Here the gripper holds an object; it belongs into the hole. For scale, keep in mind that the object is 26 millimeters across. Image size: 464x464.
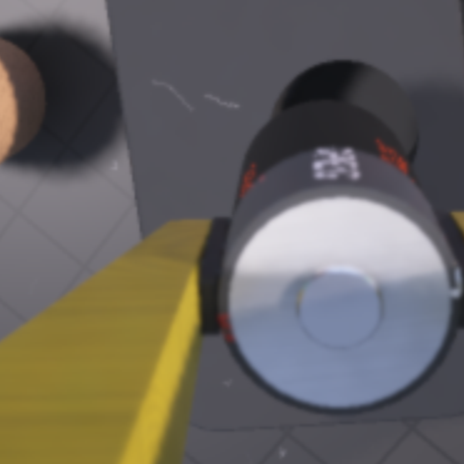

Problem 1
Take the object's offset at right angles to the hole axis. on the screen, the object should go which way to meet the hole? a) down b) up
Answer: b
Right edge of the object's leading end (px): (410, 182)
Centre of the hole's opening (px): (342, 134)
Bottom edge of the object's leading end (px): (324, 263)
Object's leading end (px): (325, 183)
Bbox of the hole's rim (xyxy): [269, 59, 418, 208]
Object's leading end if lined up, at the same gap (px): (324, 164)
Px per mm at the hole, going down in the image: 5.4
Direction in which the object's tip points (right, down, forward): [0.03, -0.22, 0.97]
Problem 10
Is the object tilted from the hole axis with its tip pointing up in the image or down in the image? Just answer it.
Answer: Up
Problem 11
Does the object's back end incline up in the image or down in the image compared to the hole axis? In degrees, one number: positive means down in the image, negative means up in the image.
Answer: 4
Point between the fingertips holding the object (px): (330, 237)
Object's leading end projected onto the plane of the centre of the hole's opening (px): (343, 150)
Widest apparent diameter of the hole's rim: 150 px
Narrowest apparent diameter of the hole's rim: 147 px
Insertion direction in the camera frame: [0.16, -0.15, 0.98]
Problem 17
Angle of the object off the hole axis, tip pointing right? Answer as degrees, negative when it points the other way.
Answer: -8
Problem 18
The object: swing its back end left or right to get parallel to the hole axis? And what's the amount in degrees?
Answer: 8 degrees left
